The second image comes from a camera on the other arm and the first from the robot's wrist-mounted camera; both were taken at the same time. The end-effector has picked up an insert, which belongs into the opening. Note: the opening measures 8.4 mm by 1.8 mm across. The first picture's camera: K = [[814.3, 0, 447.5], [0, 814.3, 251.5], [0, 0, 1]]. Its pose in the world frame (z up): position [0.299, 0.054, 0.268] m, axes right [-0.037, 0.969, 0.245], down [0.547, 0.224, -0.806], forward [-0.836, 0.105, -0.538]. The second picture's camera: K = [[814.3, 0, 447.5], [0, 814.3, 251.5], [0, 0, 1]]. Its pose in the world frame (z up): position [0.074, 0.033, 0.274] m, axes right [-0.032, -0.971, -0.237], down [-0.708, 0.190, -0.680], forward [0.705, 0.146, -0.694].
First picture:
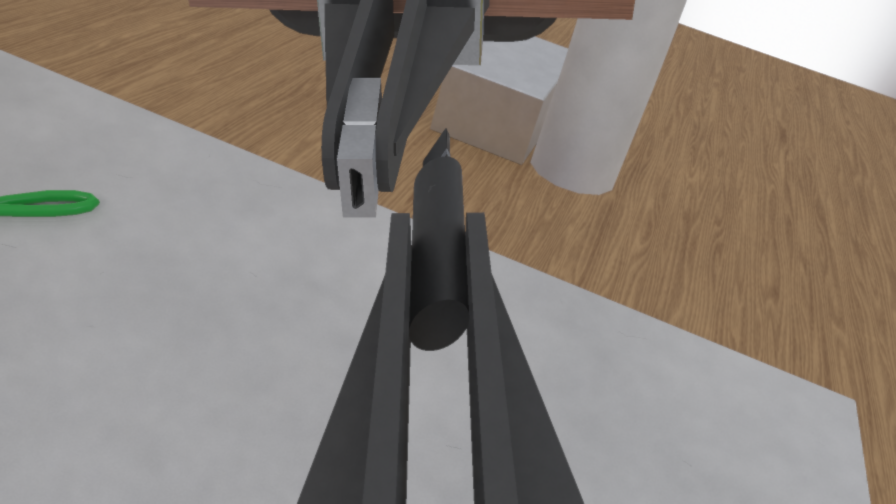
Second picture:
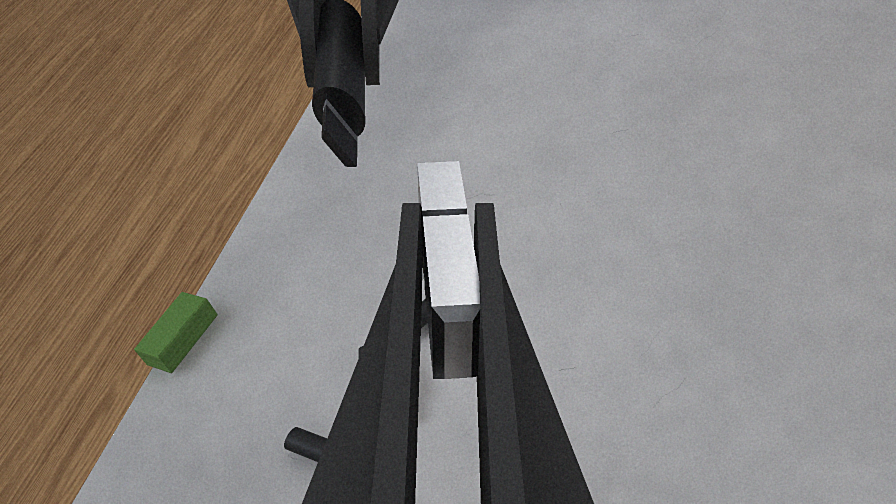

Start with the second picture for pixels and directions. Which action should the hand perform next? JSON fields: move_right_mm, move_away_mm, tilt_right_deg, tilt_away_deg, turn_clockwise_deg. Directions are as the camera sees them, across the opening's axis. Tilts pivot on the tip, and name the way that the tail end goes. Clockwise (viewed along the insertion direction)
{"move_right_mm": 14.8, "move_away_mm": 9.0, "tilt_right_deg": 0, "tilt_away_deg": 0, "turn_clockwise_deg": -31}
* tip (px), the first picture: [437, 145]
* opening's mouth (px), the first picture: [357, 188]
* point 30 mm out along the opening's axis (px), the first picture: [342, 299]
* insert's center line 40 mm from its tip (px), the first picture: [438, 299]
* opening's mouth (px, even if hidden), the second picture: [438, 197]
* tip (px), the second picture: [337, 150]
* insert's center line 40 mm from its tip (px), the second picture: [342, 33]
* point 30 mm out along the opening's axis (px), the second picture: [426, 101]
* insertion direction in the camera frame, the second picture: [0.08, 0.63, -0.77]
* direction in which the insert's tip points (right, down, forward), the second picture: [0.08, 0.63, -0.77]
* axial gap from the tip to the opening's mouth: 0.1 mm
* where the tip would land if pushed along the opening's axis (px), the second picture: [337, 151]
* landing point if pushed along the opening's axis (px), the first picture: [437, 145]
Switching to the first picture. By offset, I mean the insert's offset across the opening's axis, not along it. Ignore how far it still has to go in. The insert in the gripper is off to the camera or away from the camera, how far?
To the camera, 10.4 mm.
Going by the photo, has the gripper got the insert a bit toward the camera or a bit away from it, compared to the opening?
A bit toward the camera, 10.4 mm.
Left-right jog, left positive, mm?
13.8 mm
